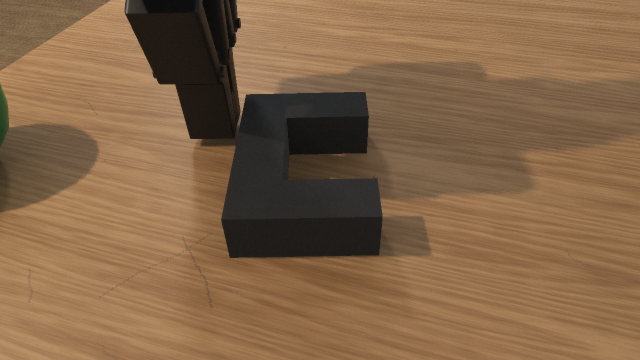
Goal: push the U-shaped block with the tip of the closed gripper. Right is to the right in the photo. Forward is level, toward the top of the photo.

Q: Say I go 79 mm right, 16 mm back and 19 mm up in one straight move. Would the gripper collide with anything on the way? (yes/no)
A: yes
